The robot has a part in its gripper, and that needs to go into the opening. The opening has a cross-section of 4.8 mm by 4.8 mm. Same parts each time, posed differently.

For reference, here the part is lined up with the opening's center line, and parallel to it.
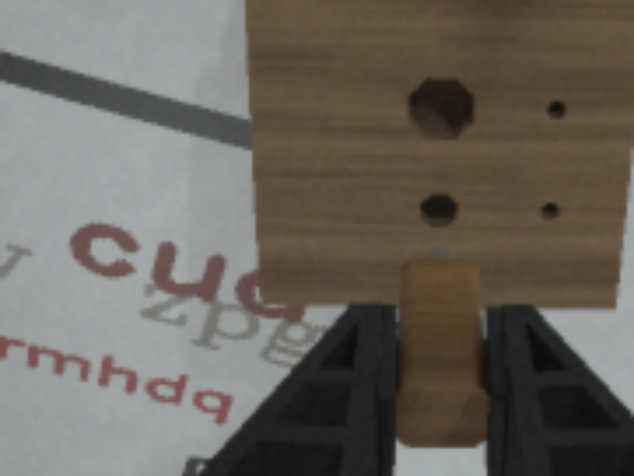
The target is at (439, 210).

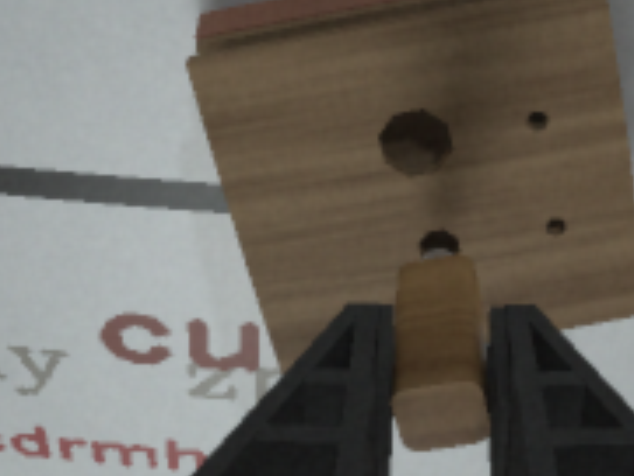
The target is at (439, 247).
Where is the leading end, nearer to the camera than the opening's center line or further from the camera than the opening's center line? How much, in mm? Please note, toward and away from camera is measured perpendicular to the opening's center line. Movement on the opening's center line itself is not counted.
0.0 mm
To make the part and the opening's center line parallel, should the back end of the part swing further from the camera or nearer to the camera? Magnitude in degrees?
0.0°
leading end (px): (439, 261)
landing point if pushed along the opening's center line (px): (439, 247)

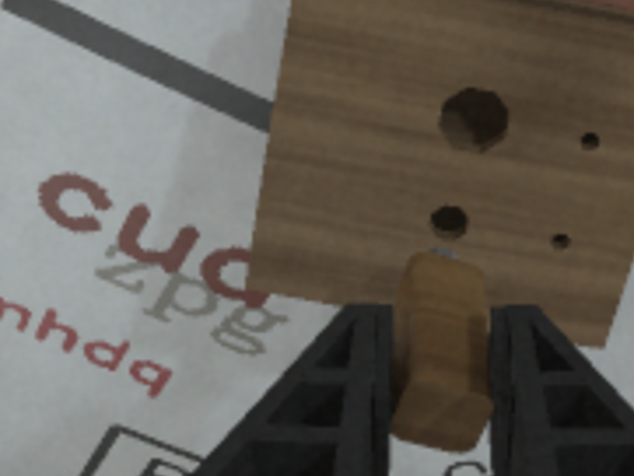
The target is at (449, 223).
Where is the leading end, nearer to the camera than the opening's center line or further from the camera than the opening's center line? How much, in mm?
further, 0.6 mm
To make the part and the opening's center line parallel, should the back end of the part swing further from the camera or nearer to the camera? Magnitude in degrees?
nearer, 0.7°
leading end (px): (439, 259)
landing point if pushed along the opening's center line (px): (438, 227)

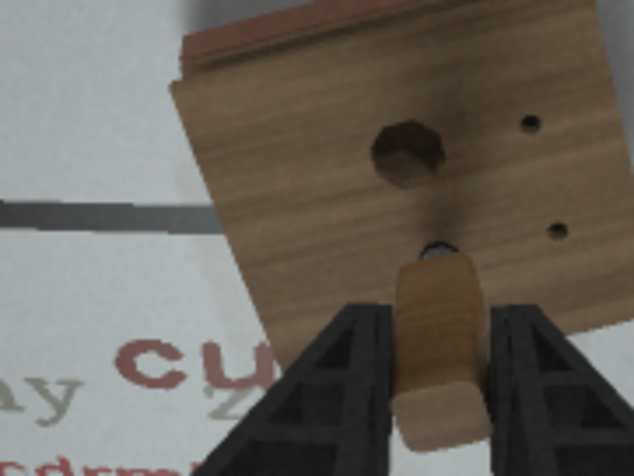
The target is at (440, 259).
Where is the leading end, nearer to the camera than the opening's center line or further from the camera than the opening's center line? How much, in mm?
0.0 mm
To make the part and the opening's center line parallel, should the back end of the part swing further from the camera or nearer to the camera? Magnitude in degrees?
nearer, 0.3°
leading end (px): (440, 260)
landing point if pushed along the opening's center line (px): (440, 259)

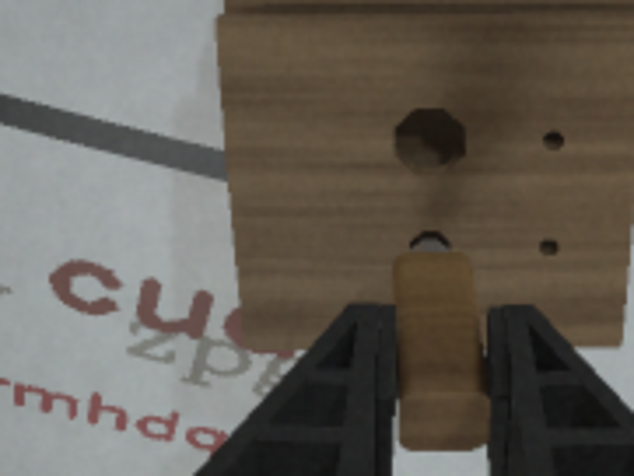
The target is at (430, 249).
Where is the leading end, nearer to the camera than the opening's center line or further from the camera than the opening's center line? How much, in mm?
nearer, 1.1 mm
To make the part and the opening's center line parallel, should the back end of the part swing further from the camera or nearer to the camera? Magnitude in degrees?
nearer, 4.2°
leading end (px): (429, 251)
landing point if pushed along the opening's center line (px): (429, 241)

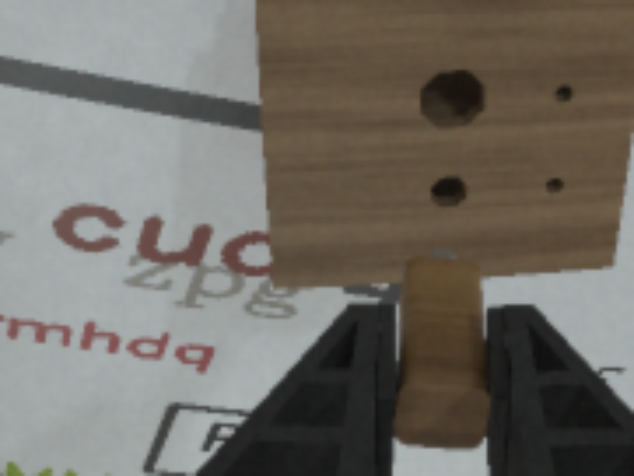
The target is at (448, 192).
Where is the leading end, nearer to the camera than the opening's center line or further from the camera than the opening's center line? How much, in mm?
nearer, 2.6 mm
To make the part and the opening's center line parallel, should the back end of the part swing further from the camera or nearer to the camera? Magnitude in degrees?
further, 9.2°
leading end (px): (439, 261)
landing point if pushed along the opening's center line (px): (422, 181)

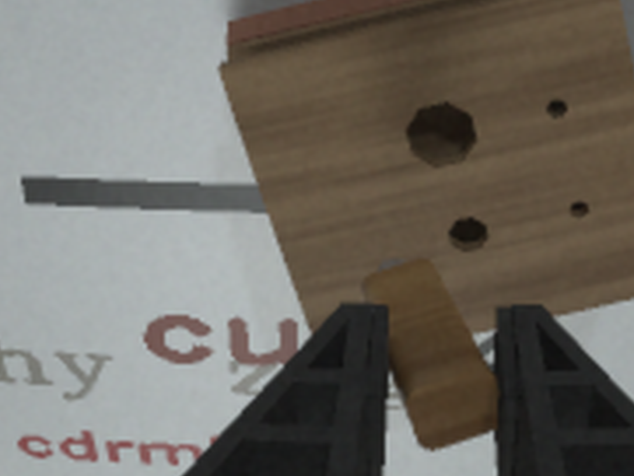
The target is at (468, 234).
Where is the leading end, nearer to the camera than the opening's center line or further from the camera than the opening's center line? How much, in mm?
nearer, 0.4 mm
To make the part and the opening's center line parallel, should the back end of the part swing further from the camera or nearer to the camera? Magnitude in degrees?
further, 3.6°
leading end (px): (391, 272)
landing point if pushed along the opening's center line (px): (394, 232)

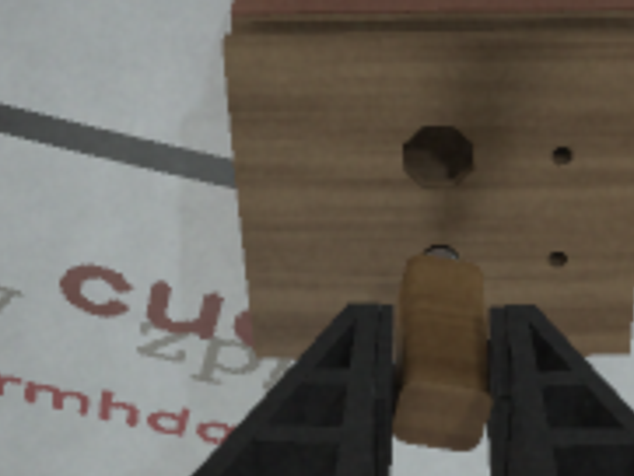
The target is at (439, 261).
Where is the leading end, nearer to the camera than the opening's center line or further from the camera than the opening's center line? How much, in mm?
nearer, 1.6 mm
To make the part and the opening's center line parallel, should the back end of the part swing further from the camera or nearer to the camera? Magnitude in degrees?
further, 2.2°
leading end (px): (439, 261)
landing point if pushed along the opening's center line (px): (439, 251)
